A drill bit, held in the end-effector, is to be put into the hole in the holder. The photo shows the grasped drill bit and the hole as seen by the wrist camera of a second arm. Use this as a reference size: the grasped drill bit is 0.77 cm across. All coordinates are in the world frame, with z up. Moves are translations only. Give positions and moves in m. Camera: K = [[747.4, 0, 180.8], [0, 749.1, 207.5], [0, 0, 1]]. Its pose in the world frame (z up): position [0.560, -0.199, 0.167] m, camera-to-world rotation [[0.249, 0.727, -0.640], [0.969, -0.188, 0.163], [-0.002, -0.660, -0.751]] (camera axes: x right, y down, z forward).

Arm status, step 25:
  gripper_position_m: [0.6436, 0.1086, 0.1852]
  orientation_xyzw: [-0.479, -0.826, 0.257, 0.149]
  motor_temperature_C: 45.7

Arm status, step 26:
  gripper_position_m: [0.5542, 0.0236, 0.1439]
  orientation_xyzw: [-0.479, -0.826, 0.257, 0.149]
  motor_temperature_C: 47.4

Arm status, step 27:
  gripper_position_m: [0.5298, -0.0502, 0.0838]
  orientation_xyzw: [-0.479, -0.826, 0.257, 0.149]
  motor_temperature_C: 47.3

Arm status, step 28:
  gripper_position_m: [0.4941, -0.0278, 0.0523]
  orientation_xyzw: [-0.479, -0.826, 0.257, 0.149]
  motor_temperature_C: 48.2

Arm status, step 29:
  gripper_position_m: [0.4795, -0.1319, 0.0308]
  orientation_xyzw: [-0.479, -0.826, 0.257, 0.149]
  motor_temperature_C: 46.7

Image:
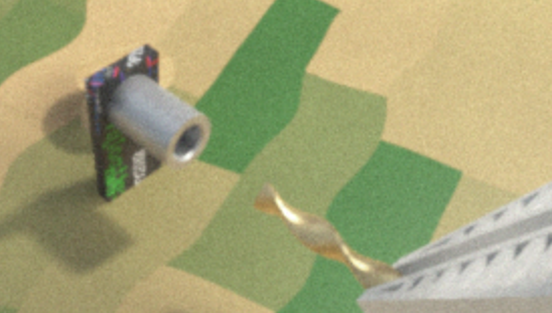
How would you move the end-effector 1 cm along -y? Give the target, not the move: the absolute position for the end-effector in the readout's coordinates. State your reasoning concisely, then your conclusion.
Now at [0.4795, -0.1319, 0.0308]
Move by [0.0000, -0.0100, 0.0000]
x: 0.4795 + 0.0000 = 0.4795
y: -0.1319 - 0.0100 = -0.1419
z: 0.0308 + 0.0000 = 0.0308
Answer: [0.4795, -0.1419, 0.0308]
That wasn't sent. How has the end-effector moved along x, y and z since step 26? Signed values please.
[-0.0747, -0.1555, -0.1131]
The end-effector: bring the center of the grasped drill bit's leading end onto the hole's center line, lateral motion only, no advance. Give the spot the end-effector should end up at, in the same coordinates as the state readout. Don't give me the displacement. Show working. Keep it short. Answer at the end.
Now at [0.4795, -0.1319, 0.0308]
Move by [-0.0001, 0.0002, -0.0002]
x: 0.4795 - 0.0001 = 0.4794
y: -0.1319 + 0.0002 = -0.1317
z: 0.0308 - 0.0002 = 0.0306
Answer: [0.4794, -0.1317, 0.0306]
